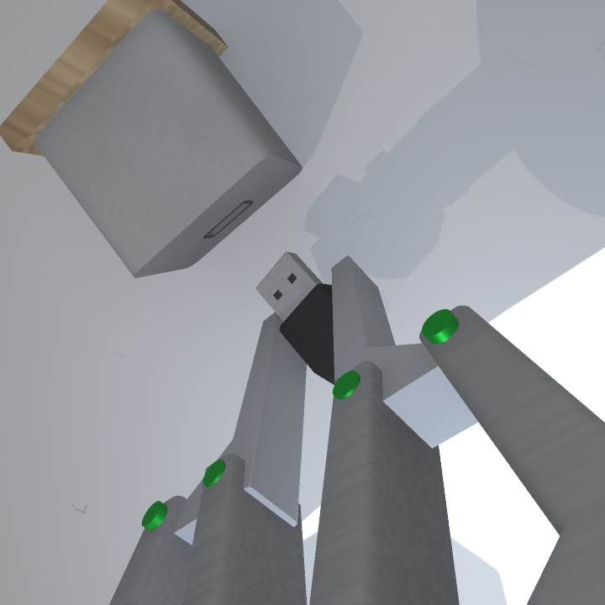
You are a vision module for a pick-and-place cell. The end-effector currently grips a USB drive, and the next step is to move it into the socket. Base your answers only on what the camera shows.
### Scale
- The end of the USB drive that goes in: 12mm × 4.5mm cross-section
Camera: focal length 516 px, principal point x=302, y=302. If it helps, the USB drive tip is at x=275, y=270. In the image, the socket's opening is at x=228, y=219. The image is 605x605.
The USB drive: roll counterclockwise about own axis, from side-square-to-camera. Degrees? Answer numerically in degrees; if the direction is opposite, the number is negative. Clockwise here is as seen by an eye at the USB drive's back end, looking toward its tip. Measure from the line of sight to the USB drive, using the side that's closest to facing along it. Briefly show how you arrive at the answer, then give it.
Across its tip, its midline runs from x=259, y=288 to x=290, y=251
Square to the camera, that would run from x=256, y=287 to x=294, y=253
So it's rolled about 20° counterclockwise
=> +20
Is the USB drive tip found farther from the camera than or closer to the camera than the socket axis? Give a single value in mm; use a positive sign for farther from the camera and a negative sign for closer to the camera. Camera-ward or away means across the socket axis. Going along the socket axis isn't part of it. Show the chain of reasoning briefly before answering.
Tip at x=275, y=270, socket at x=228, y=219
Gap along the axis ≈ 16.9 mm
Pushed straight in, it lands at x=232, y=213
Its miss has a component of 2.2 px closer to the camera
Scale that way ≈ 1.03 px/mm
Offset = 2.2 / 1.03 = 2.1 mm
=> -2.1
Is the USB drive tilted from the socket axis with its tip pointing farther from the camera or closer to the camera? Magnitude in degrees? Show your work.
If it were straight, the USB drive would be seen about 84° from end-on
It's seen about 65° from end-on
Its back end leans 84 - 65 = 19° closer to the camera, so its tip points farther from the camera
=> Farther, 19°
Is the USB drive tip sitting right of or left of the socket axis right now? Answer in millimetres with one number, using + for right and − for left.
+1.6
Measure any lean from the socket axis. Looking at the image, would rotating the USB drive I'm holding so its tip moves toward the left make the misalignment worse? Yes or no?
Yes
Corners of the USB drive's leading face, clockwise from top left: x=286, y=250, x=295, y=252, x=265, y=289, x=254, y=288
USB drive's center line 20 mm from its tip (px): x=328, y=331
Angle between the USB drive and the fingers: 51°
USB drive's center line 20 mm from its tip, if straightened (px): x=326, y=338
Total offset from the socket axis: 2.7 mm
